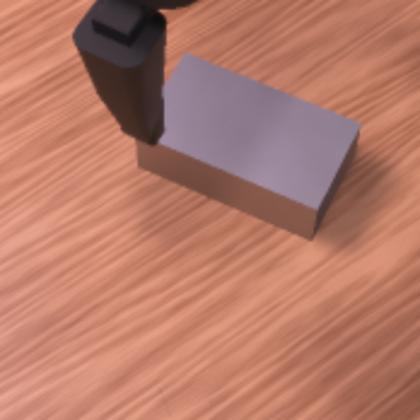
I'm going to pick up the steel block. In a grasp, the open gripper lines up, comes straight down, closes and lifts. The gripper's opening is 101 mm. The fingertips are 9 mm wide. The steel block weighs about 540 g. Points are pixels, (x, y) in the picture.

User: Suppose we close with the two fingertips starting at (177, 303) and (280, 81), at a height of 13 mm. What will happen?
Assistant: It's held firmly, and lifts cleanly.
